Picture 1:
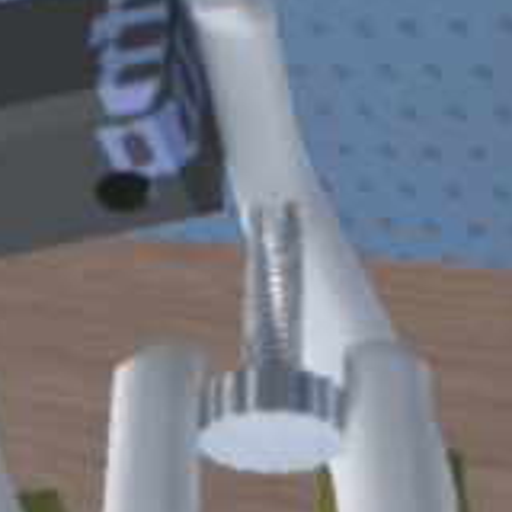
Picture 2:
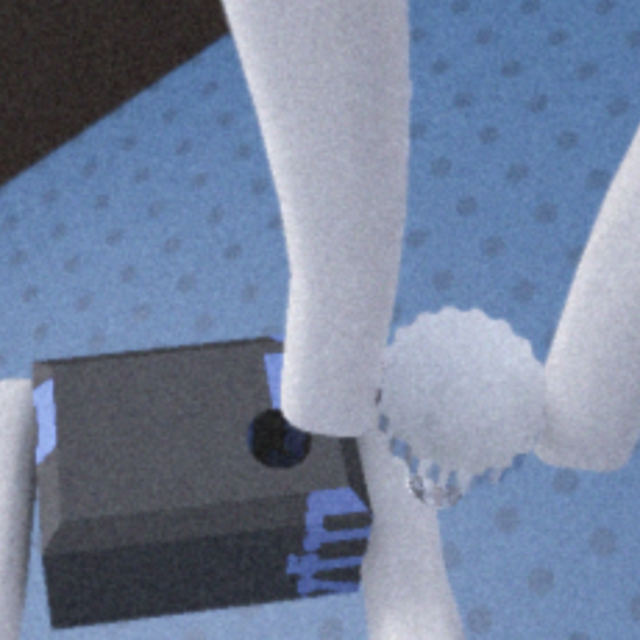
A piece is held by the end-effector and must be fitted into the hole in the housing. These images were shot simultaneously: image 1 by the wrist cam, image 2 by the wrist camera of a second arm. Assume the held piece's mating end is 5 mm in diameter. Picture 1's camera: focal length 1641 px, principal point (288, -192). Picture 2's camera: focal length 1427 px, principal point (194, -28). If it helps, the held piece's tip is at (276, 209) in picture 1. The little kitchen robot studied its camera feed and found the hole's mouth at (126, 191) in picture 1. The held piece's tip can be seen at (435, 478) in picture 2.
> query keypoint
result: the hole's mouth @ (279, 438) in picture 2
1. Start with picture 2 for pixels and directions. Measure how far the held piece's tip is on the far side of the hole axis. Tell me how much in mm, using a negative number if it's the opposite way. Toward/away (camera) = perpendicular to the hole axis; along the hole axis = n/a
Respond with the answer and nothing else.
-0.7
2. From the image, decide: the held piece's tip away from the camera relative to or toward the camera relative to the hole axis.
toward
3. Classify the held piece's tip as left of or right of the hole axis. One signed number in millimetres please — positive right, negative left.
13.1
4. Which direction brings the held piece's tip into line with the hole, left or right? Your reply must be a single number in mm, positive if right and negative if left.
-13.1
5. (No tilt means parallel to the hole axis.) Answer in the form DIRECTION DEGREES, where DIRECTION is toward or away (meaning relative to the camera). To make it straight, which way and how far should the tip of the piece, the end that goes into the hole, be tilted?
toward 11
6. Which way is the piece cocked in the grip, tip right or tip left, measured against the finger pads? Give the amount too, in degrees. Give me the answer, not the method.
right, 2 degrees
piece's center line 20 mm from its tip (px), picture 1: (272, 435)
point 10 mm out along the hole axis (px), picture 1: (119, 285)
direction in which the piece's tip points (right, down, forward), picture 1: [0.01, -0.72, 0.69]
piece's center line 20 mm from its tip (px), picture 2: (461, 390)
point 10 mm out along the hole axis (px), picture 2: (285, 373)
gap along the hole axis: 0.5 mm
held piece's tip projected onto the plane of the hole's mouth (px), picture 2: (435, 482)
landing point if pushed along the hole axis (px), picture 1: (276, 204)
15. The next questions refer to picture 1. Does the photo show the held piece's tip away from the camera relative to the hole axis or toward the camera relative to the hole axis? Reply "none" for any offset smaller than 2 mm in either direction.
none
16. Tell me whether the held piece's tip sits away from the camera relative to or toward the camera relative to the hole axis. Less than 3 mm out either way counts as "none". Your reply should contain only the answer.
none
